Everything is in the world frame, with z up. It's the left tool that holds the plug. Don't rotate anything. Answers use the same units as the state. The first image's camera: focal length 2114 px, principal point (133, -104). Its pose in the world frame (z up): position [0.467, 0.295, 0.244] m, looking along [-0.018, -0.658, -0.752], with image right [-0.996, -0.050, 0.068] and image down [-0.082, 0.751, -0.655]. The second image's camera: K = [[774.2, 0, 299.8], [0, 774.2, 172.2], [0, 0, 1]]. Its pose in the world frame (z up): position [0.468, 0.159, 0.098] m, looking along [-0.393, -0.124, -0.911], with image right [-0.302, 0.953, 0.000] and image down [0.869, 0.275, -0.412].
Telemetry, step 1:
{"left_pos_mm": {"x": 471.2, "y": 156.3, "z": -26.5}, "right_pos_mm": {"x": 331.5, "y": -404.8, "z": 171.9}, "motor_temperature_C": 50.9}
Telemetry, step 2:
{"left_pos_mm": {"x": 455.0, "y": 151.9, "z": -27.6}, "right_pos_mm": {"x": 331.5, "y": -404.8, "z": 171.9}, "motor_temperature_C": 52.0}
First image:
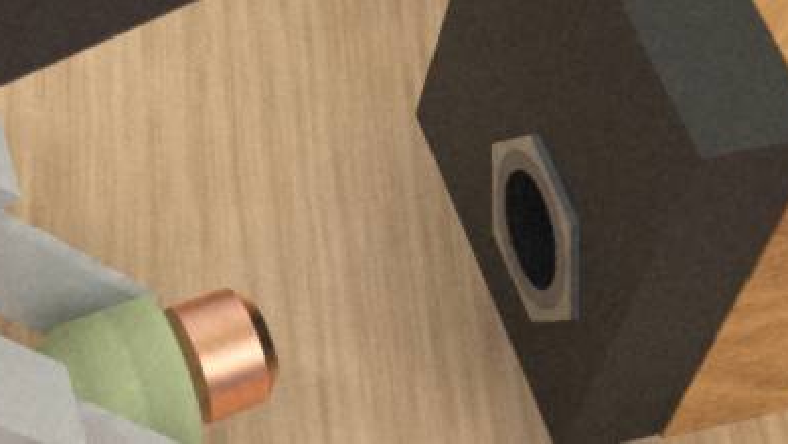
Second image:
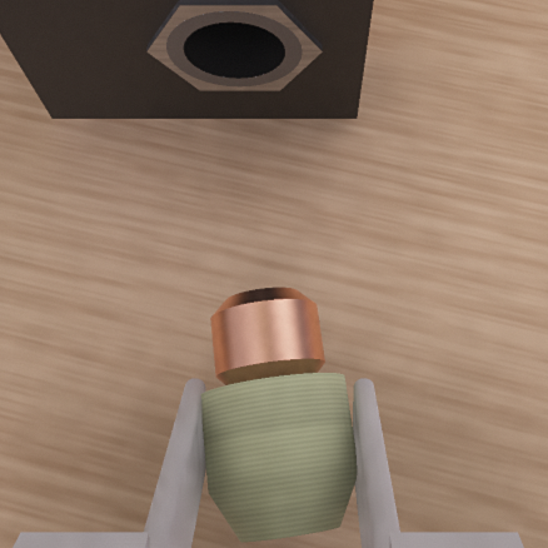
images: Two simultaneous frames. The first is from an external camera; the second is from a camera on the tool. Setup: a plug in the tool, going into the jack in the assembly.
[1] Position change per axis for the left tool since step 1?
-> {"x": -16.2, "y": -4.4, "z": -1.1}
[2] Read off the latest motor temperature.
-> 52.0 C
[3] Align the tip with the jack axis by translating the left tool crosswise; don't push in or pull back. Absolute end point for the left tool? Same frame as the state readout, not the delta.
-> {"x": 456.6, "y": 146.8, "z": -21.4}
